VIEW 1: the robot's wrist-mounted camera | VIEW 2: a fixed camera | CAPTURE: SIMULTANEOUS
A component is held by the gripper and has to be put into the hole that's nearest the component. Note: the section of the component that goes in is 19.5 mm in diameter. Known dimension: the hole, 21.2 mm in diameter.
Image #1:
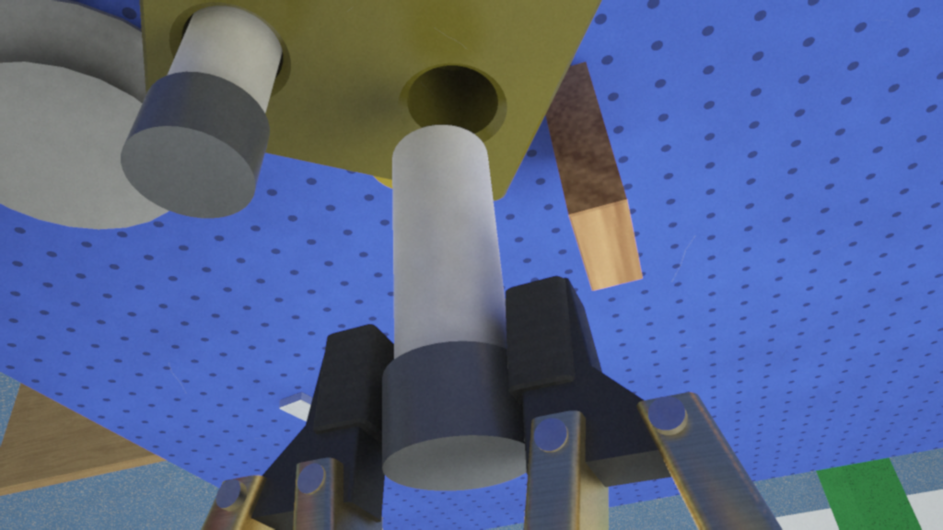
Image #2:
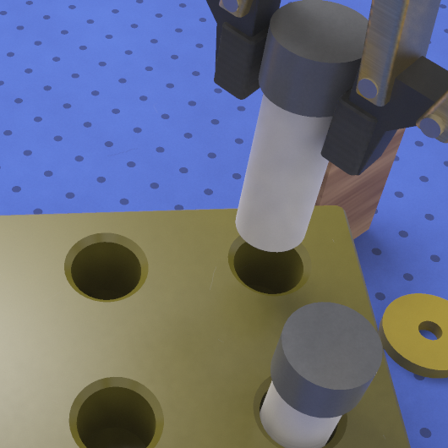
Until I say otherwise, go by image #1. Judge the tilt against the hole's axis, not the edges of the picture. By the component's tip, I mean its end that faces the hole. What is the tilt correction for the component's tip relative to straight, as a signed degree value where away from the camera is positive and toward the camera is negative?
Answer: +2°
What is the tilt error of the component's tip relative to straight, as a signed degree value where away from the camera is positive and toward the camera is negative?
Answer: -2°
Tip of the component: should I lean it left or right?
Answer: Right.
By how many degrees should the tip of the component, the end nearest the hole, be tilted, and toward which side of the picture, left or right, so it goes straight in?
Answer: 4° to the right
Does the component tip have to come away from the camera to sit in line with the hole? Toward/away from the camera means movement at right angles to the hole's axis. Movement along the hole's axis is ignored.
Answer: yes
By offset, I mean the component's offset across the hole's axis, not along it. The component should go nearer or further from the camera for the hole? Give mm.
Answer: Further, 5.1 mm.
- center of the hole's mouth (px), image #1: (452, 109)
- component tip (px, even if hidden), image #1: (439, 157)
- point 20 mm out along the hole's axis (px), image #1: (451, 170)
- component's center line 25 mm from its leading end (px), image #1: (446, 254)
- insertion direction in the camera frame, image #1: [0.00, -0.79, 0.62]
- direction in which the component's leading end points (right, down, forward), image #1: [-0.07, -0.81, 0.58]
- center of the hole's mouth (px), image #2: (269, 261)
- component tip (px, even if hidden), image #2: (270, 227)
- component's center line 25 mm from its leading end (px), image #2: (287, 162)
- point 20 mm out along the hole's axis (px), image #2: (282, 220)
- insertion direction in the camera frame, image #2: [-0.02, 0.58, 0.81]
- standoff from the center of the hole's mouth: 21.5 mm
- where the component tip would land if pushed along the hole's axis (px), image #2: (257, 271)
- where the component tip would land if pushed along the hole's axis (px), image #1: (442, 90)
